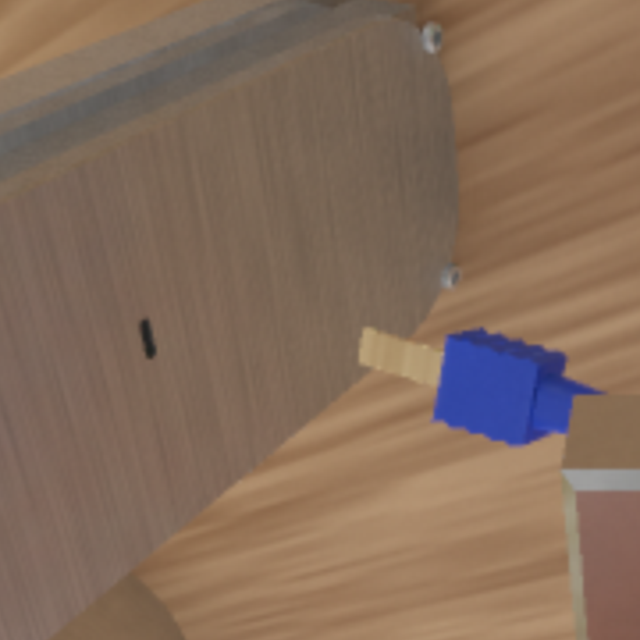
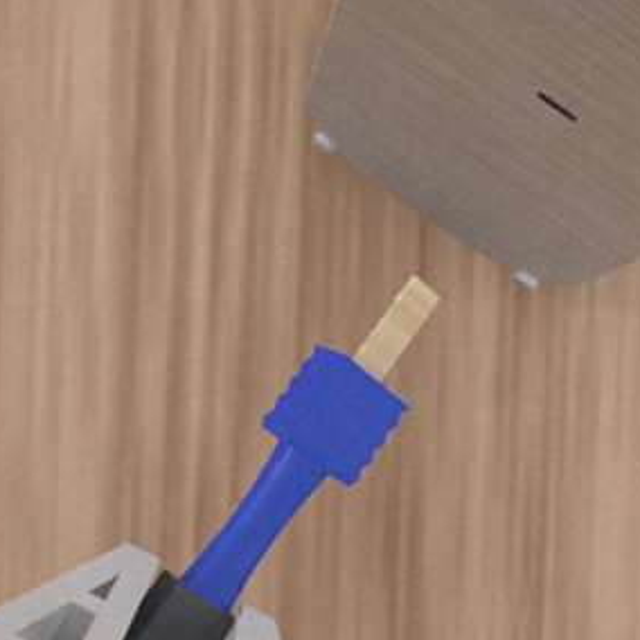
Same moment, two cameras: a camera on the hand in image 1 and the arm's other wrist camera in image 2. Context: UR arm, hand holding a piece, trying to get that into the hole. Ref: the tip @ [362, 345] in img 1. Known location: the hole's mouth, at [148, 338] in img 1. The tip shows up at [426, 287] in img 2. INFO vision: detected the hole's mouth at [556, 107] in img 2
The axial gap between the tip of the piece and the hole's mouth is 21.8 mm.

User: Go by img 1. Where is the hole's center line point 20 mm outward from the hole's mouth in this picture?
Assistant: [298, 376]
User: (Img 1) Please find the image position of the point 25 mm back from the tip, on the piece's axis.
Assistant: [557, 404]
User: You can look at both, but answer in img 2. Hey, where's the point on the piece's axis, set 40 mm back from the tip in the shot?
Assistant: [215, 579]
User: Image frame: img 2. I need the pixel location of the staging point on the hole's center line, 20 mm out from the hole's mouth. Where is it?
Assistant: [457, 263]
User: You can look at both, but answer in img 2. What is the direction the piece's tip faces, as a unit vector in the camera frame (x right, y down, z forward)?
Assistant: [0.58, -0.81, 0.10]
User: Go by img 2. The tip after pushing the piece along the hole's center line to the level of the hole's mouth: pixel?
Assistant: [528, 127]
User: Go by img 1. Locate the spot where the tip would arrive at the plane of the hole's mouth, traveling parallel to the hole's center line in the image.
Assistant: [204, 306]
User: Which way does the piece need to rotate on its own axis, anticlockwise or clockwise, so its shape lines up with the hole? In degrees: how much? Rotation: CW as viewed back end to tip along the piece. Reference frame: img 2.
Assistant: Anticlockwise, 21°
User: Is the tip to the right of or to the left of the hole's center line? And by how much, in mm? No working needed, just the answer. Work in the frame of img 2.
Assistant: Left, 1.5 mm
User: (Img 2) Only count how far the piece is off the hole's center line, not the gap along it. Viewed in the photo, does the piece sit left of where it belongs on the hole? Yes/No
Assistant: Yes
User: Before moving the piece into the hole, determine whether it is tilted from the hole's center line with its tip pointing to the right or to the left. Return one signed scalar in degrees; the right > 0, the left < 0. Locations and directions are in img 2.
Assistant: 3
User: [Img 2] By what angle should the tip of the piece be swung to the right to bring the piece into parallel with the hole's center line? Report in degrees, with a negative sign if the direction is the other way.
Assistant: -3
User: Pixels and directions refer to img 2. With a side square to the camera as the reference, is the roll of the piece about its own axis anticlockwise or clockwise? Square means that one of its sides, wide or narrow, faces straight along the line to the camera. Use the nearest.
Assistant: Clockwise
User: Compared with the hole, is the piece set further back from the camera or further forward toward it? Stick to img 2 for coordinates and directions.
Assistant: Further back
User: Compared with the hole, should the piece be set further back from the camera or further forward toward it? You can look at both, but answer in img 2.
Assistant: Further forward
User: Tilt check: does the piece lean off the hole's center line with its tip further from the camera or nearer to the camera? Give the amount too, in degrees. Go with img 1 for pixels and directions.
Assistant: Nearer, 2°
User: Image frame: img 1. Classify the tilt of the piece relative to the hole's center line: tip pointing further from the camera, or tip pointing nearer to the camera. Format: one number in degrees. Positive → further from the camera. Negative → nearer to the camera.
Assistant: -2
